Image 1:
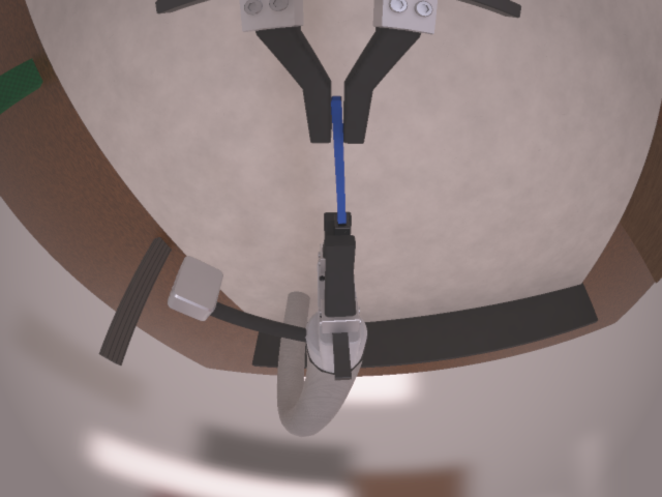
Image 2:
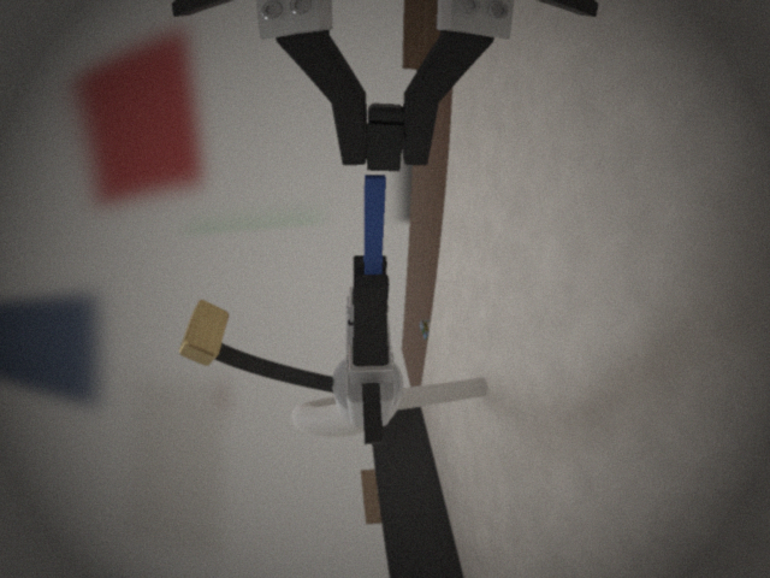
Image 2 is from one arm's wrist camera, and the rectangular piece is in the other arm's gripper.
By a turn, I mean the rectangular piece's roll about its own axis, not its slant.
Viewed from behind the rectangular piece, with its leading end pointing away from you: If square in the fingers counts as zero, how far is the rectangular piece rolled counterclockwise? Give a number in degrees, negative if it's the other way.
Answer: 0
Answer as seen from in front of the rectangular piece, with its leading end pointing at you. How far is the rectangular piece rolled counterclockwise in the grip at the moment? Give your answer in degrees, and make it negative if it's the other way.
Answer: 0
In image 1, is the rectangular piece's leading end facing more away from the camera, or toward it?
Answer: Away
